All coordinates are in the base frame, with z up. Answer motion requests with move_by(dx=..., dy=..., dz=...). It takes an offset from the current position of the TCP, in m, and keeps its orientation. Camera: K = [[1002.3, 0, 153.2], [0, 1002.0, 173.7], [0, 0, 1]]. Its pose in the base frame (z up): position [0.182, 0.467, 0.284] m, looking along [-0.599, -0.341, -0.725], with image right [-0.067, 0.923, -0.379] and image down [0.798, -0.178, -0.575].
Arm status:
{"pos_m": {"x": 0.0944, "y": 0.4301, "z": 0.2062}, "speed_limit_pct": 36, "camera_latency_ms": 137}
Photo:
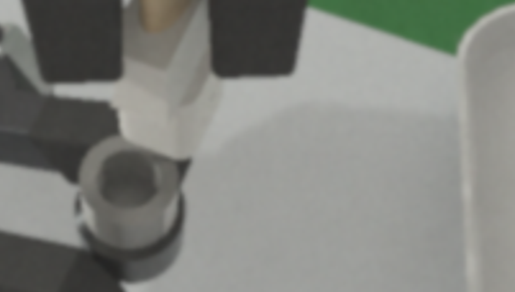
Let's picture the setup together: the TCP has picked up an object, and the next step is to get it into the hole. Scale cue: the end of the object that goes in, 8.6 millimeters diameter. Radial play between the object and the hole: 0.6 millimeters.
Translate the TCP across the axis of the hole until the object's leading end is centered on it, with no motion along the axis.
move_by(dx=0.0068, dy=-0.0063, dz=0.0011)
